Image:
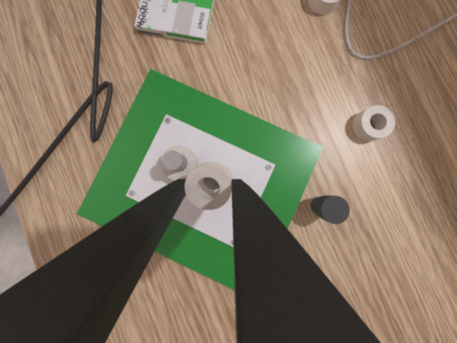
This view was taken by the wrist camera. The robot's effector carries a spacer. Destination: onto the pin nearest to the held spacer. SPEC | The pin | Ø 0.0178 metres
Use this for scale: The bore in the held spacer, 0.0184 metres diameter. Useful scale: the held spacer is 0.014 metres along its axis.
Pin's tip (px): x=213, y=179

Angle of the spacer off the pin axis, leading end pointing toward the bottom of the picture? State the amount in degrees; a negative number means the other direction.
-17

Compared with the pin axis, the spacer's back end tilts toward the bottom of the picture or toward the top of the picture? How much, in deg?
Down, 17 degrees
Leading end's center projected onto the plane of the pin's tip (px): x=211, y=183
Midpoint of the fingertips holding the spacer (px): x=209, y=184

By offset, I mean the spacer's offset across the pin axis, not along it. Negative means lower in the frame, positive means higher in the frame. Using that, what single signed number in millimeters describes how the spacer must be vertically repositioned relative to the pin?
+3.0 mm

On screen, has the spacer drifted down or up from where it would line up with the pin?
Down
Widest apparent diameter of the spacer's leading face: 43 px
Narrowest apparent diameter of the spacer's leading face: 40 px
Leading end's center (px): x=210, y=183
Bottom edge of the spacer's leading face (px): x=211, y=202

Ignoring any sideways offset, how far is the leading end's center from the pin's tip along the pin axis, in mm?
Can't tell exactly from nearly end-on: roughly 0 to 16 mm. A look from the side would settle it.
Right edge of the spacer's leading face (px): x=231, y=183
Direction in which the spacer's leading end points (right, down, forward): [0.02, -0.25, 0.97]
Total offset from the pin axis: 3.5 mm
